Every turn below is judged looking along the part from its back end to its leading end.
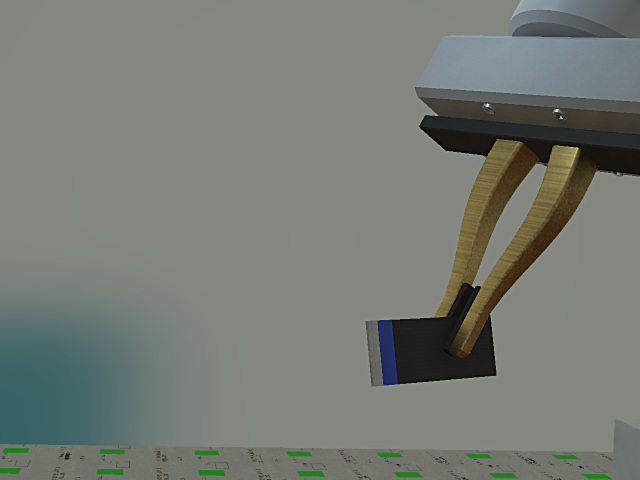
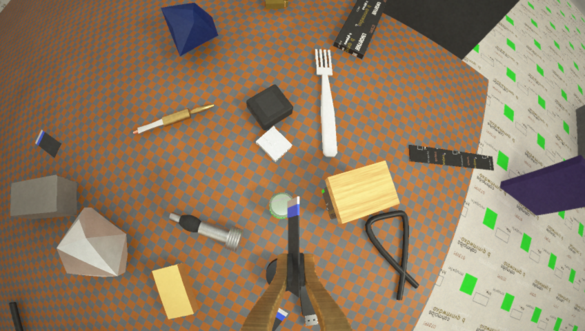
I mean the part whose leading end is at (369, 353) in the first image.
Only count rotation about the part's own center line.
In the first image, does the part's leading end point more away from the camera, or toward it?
Toward

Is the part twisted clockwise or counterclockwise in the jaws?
Clockwise
